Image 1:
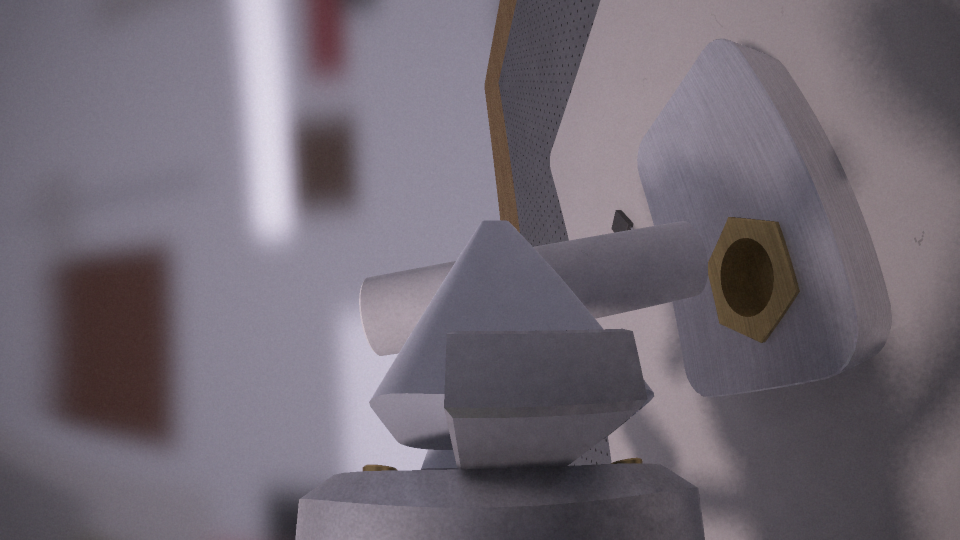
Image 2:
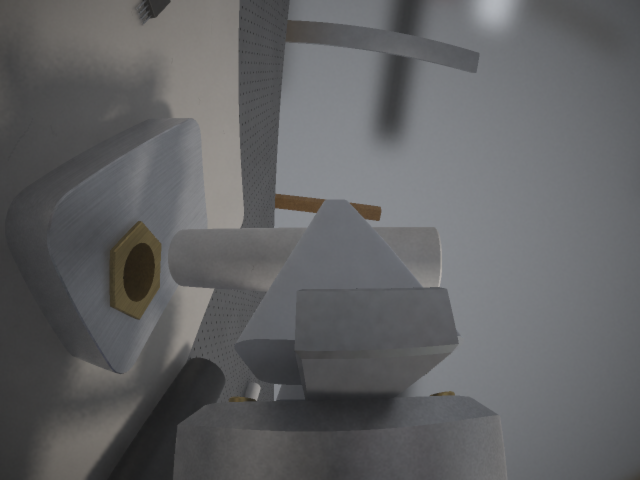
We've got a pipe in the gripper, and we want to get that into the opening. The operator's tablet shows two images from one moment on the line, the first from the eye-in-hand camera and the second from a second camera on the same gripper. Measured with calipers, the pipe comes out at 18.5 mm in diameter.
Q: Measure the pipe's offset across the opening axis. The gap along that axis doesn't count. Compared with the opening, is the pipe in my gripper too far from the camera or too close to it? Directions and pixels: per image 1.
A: It's too far from the camera.
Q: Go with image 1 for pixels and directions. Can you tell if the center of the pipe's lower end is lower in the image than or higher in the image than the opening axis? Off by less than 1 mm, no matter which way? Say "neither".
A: Higher
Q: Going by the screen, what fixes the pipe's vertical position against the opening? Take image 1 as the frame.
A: Bring it lower
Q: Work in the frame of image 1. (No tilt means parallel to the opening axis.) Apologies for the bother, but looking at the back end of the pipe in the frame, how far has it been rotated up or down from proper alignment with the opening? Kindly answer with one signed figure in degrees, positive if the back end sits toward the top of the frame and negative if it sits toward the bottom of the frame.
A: -7.5°
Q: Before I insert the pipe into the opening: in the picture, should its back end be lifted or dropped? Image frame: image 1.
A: Lifted
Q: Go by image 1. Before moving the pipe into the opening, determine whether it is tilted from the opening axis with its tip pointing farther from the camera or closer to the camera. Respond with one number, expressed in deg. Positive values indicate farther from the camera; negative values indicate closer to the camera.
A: -9.4
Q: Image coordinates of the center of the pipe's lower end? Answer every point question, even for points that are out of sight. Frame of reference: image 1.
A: (688, 258)
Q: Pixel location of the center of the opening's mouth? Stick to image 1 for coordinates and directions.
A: (745, 277)
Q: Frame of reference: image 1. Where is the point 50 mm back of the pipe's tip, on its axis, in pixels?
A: (486, 297)
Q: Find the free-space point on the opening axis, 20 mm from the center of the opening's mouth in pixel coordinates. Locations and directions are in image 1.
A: (687, 282)
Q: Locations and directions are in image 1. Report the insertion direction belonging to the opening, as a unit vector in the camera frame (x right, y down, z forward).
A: [0.99, -0.05, 0.13]
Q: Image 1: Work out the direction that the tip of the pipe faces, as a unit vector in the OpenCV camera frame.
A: [0.98, -0.18, -0.03]
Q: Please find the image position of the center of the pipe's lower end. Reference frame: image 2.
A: (185, 257)
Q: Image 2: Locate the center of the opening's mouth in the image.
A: (140, 272)
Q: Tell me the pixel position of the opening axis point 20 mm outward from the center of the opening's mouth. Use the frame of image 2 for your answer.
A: (192, 282)
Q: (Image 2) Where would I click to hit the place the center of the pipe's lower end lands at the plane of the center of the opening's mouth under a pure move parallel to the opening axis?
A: (147, 251)
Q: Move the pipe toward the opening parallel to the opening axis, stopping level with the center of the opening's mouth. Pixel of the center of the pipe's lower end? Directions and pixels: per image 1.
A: (730, 257)
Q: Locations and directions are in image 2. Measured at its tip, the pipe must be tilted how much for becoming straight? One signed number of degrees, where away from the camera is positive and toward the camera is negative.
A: -10.7°
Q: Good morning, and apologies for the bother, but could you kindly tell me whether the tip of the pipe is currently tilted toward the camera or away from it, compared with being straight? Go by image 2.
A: Away
